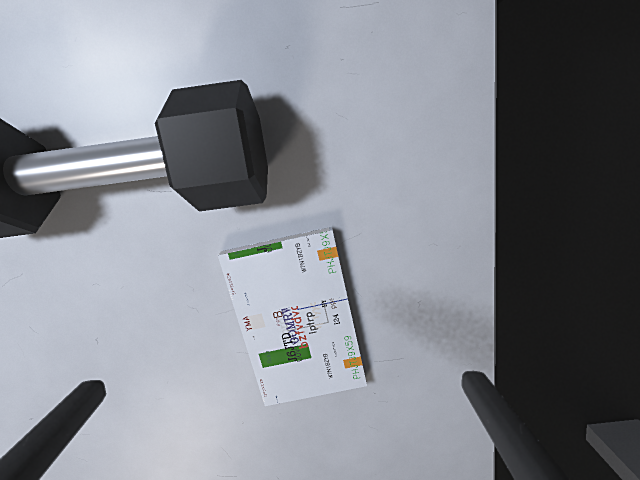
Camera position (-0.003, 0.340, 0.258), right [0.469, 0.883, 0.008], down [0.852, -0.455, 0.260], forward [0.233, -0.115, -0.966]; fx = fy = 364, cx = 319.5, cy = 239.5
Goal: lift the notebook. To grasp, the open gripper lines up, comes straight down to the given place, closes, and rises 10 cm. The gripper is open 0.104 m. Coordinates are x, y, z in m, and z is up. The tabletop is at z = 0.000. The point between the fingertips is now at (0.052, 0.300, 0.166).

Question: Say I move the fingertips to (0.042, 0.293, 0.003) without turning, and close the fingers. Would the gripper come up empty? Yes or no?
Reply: Yes
